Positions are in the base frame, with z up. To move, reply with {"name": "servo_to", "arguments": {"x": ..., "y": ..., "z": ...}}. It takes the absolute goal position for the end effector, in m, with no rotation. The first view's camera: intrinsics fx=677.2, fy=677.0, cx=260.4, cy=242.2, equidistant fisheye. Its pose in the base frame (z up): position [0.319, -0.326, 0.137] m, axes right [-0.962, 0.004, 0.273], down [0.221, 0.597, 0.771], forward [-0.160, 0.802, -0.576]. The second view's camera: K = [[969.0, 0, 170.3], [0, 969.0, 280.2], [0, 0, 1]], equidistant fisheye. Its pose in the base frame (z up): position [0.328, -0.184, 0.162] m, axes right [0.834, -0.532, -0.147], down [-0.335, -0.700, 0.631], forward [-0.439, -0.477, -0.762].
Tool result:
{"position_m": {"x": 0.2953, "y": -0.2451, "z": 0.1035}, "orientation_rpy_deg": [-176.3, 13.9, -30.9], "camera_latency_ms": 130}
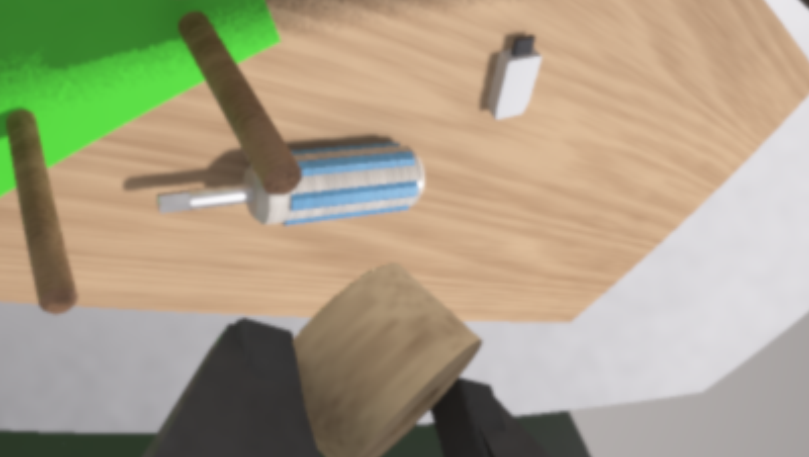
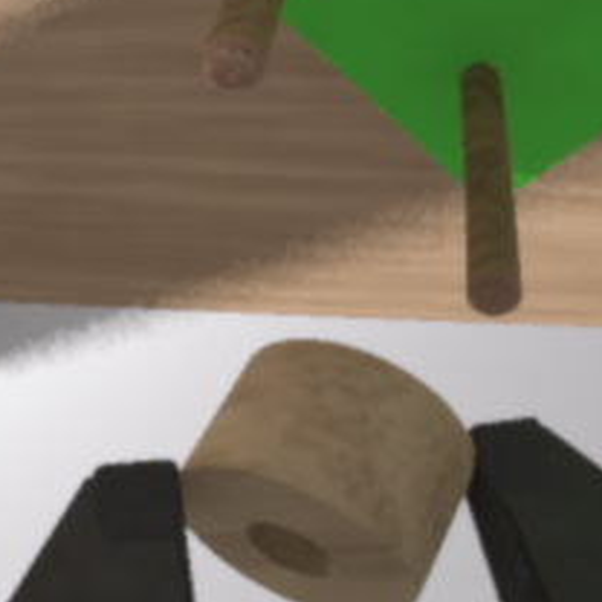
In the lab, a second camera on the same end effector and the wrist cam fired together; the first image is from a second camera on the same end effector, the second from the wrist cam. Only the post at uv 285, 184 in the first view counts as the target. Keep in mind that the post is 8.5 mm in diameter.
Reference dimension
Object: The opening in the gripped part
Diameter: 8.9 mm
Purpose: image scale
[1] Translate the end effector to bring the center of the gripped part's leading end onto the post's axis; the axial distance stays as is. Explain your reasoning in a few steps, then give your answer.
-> Now at {"x": 0.2953, "y": -0.2451, "z": 0.1035}
Move by {"x": -0.0114, "y": 0.0196, "z": -0.0005}
x: 0.2953 - 0.0114 = 0.2839
y: -0.2451 + 0.0196 = -0.2255
z: 0.1035 - 0.0005 = 0.1030
So: {"name": "servo_to", "arguments": {"x": 0.2839, "y": -0.2255, "z": 0.1030}}
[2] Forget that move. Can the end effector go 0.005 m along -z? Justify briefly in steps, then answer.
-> Now at {"x": 0.2953, "y": -0.2451, "z": 0.1035}
Move by {"x": 0.0000, "y": 0.0000, "z": -0.0050}
x: 0.2953 + 0.0000 = 0.2953
y: -0.2451 + 0.0000 = -0.2451
z: 0.1035 - 0.0050 = 0.0985
So: {"name": "servo_to", "arguments": {"x": 0.2953, "y": -0.2451, "z": 0.0985}}
